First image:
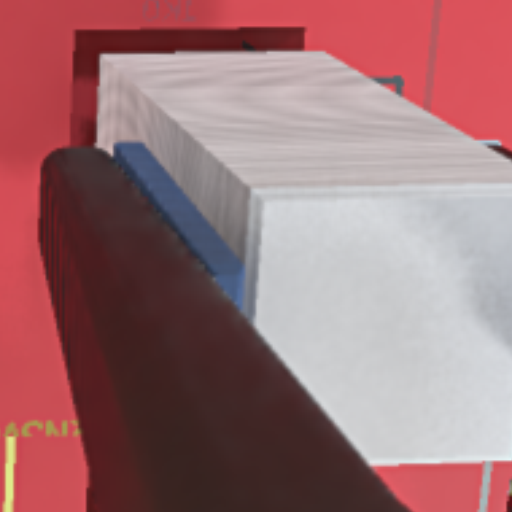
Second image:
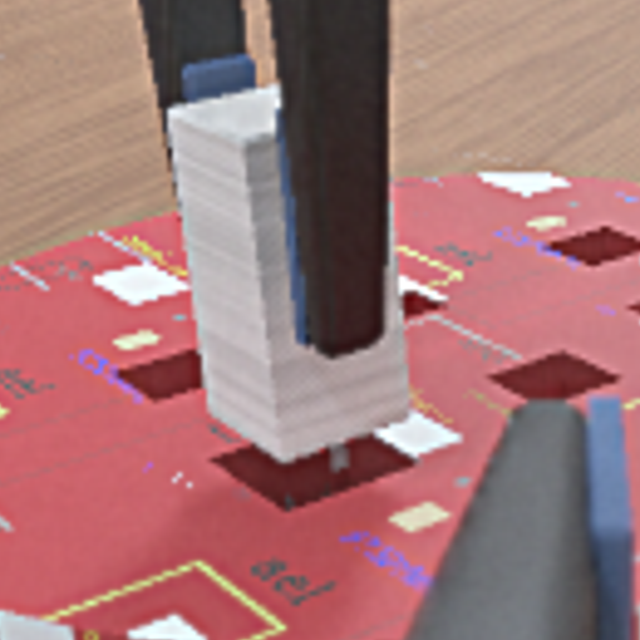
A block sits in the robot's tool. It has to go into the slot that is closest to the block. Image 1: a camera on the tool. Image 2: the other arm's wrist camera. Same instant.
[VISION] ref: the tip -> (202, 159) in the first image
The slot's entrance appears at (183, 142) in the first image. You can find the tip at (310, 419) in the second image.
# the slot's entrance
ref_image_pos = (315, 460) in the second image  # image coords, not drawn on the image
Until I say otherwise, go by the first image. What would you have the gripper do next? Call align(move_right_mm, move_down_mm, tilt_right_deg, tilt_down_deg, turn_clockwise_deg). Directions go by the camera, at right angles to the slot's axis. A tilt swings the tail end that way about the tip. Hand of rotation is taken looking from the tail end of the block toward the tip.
align(0.0, 0.0, 0, 0, 0)
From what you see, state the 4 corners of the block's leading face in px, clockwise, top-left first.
(106, 60), (311, 57), (295, 255), (96, 259)
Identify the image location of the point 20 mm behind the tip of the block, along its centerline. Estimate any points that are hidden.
(283, 233)
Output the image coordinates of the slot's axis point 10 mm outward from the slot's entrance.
(218, 174)
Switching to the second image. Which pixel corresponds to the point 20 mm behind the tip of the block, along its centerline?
(292, 268)
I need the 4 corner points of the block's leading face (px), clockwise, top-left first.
(216, 418), (334, 380), (405, 421), (284, 462)
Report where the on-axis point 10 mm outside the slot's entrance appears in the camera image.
(306, 388)
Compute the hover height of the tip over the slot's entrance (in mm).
5.7 mm
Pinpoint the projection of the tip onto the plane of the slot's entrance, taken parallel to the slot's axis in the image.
(315, 460)
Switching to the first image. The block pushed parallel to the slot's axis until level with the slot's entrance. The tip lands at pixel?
(183, 142)
